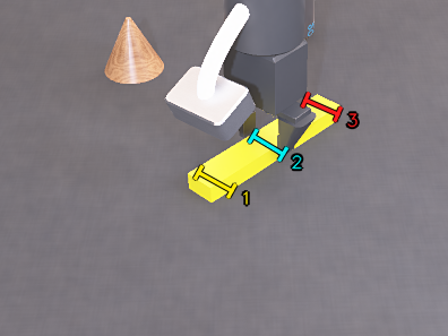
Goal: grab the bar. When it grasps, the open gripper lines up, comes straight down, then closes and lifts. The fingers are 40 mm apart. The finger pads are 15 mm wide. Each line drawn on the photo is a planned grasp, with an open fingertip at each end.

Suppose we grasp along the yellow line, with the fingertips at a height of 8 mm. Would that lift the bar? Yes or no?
Yes
